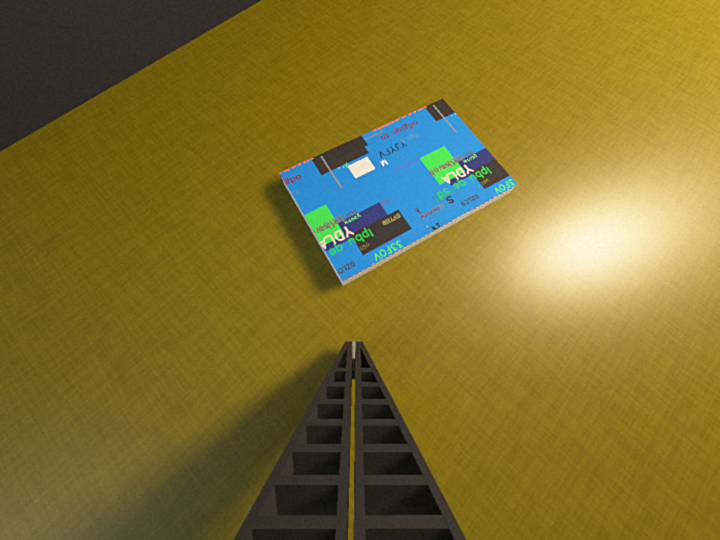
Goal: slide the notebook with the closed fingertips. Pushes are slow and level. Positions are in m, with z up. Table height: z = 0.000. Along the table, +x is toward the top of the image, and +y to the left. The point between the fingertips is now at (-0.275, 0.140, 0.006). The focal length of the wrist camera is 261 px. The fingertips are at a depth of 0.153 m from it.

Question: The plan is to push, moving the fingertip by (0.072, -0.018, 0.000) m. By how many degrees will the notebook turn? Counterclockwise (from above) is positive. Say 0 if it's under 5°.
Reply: -11

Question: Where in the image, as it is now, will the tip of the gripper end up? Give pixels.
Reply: (381, 238)
